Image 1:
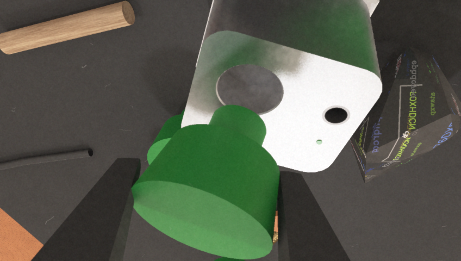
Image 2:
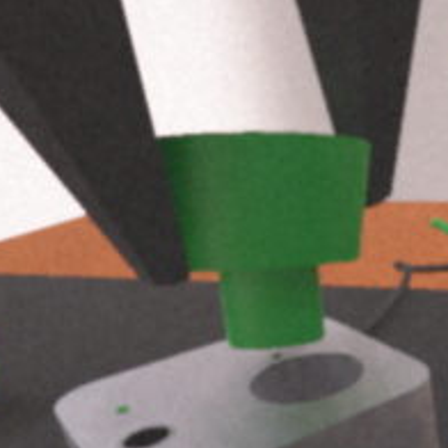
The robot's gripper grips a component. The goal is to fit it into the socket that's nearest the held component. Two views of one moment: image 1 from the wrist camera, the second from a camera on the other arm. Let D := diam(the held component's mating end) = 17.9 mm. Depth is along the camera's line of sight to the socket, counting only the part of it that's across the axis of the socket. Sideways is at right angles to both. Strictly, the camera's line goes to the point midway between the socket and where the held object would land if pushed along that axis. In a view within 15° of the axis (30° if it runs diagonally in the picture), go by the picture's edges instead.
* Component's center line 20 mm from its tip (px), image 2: (265, 236)
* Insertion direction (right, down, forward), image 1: [0.11, -0.73, 0.68]
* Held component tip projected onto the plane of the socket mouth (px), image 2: (283, 362)

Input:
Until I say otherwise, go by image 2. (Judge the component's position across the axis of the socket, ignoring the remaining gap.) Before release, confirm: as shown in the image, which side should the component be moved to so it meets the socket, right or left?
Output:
Right

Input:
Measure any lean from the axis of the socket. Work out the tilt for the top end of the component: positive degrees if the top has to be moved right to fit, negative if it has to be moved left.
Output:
-6°

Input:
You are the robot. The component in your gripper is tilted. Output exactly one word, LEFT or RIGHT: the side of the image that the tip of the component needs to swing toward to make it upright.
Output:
RIGHT
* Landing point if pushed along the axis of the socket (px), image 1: (241, 113)

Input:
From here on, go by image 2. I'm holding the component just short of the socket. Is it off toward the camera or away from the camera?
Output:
It's off away from the camera.
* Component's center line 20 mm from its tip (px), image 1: (219, 174)
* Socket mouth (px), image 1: (249, 91)
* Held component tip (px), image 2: (278, 341)
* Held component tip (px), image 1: (240, 122)
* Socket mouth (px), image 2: (308, 376)

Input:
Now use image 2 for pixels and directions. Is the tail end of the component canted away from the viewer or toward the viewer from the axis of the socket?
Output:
Away
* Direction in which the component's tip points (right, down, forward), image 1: [0.32, -0.77, 0.55]
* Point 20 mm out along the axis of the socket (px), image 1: (243, 139)
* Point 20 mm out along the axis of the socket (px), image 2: (286, 274)
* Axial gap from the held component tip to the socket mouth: 4.4 mm

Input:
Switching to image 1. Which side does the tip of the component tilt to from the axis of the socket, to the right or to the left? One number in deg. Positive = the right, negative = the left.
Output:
+12
